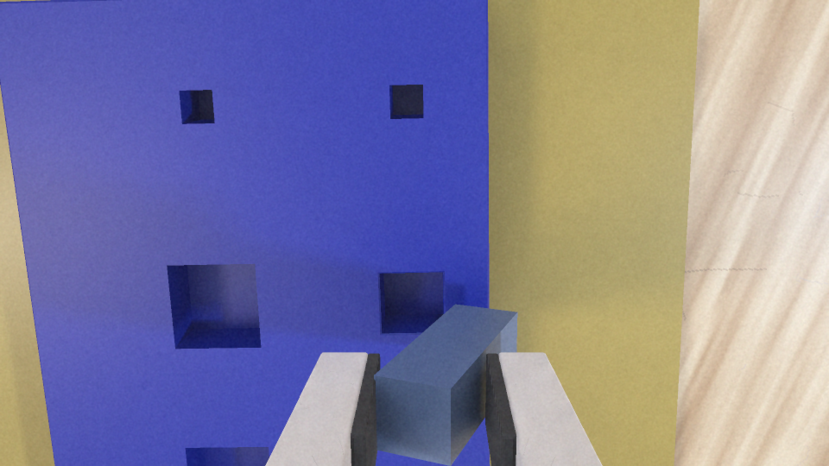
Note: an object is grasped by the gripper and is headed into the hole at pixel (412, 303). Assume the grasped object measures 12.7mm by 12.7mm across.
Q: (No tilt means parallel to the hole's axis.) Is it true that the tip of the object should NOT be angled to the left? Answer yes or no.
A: no

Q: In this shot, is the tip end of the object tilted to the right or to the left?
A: It's tilted to the right.

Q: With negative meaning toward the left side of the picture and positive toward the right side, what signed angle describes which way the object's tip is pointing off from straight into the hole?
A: +22°

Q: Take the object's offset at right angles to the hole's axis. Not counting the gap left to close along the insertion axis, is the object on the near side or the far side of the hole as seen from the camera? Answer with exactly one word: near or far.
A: far

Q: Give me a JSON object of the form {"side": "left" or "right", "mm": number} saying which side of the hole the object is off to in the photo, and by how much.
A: {"side": "right", "mm": 14}

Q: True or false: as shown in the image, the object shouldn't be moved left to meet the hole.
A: False
